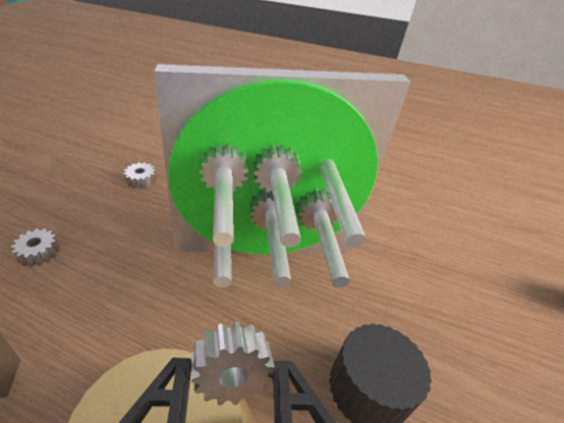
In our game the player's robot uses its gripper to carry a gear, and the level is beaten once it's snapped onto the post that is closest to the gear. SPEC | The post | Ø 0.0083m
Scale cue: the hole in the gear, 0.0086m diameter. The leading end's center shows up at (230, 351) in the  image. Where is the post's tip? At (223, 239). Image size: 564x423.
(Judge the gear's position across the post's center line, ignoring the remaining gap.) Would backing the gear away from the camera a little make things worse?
Yes

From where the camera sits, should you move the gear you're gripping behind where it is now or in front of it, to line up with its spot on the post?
In front

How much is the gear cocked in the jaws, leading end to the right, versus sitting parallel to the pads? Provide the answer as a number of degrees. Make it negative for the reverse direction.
-8

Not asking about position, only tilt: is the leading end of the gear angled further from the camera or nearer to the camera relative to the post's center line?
further

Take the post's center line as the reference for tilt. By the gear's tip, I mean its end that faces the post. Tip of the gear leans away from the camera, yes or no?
Yes
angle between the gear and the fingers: 25 degrees
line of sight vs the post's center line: 46 degrees
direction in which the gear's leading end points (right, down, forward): [-0.14, -0.43, 0.89]
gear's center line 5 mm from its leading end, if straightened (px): (230, 367)
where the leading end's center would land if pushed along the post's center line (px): (229, 249)
